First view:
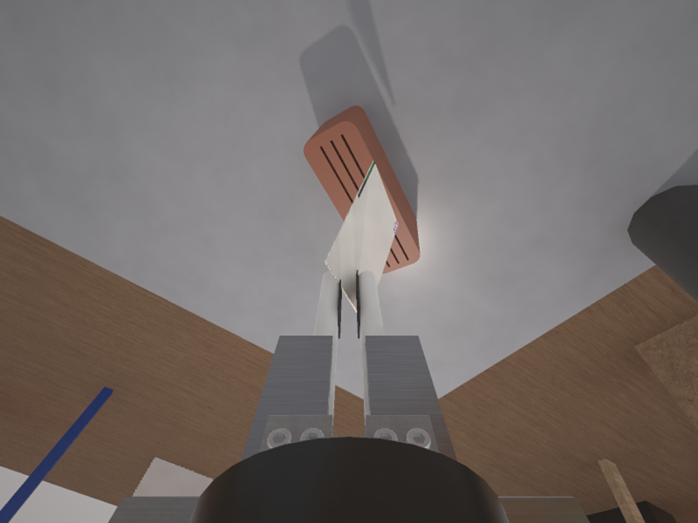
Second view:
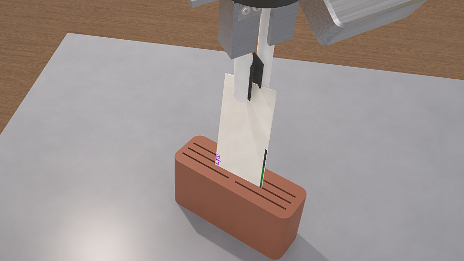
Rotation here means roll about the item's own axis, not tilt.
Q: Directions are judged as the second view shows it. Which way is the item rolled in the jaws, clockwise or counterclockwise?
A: Counterclockwise
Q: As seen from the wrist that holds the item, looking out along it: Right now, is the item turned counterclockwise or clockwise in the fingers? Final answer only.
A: Counterclockwise
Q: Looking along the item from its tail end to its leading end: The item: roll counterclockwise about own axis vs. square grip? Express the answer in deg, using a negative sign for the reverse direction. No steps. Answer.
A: 23
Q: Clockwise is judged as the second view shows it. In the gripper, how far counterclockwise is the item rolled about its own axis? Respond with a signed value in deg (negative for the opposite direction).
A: 23
